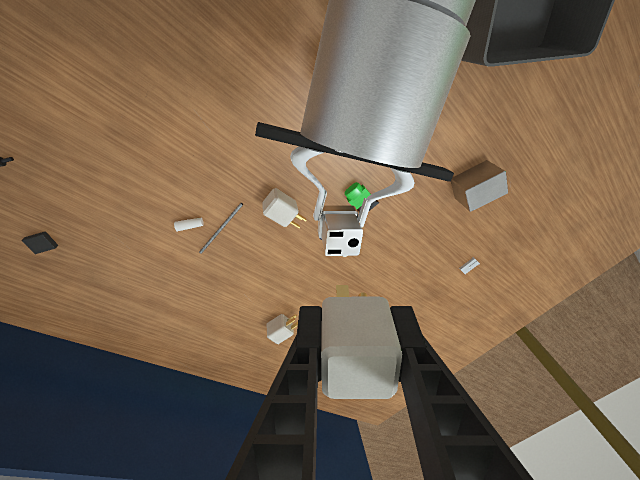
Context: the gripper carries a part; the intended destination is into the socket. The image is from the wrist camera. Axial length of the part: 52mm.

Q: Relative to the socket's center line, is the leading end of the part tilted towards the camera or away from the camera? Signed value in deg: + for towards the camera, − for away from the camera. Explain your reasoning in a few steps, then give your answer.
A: Leading end at (351, 295)
50 mm back along its center line: (360, 373)
If it were straight, that would be at (377, 383)
The difference has a component of 11.1 px towards the camera
At about 1.39 px/mm, that's 11.1 / 1.39 = 8.0 mm
Its tail end leans asin(8.0 / 50) = 9° that way, so its leading end points away from the camera
So: -9
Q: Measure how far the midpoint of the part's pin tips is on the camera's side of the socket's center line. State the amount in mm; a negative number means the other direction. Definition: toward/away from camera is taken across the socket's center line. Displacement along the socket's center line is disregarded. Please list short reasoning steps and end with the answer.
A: Leading end at (351, 295), socket at (343, 243)
Gap along the axis ≈ 33.1 mm
Pushed straight in, it lands at (340, 257)
Its miss has a component of 12.8 px away from the camera
Scale that way ≈ 1.3 px/mm
Offset = 12.8 / 1.3 = 9.8 mm
So: -9.8
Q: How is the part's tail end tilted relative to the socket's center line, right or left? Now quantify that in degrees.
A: Left, 6°
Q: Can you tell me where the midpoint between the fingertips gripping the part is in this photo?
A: (355, 322)
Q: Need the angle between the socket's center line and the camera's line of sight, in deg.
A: 37°
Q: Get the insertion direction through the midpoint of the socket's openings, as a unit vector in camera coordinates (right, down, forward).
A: [-0.12, -0.56, 0.82]
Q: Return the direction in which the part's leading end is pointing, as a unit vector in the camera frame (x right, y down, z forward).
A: [0.02, -0.46, 0.89]
